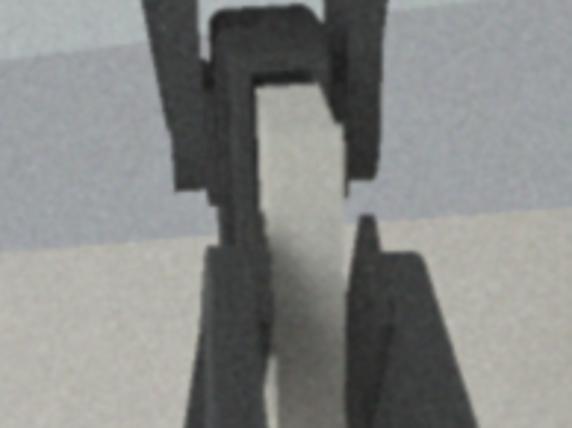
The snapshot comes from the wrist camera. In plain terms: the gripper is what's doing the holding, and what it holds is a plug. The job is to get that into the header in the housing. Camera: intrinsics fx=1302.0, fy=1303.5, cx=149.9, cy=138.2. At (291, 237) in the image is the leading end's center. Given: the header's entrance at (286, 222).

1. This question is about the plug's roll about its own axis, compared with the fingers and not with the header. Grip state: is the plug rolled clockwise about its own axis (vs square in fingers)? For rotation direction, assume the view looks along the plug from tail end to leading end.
no

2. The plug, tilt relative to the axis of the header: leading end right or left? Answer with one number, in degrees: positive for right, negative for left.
2

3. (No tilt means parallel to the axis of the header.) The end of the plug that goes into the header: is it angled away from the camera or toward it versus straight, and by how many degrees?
Toward the camera, 4°

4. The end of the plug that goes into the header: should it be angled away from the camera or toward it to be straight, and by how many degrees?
Away from the camera, 4°

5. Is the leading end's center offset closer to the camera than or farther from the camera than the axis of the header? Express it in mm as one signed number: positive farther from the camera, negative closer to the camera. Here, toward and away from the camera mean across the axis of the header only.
0.0
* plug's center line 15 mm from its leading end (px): (305, 295)
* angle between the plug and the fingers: 19°
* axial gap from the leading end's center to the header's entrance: 5.2 mm
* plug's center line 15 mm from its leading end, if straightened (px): (307, 286)
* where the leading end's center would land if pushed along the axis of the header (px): (286, 222)
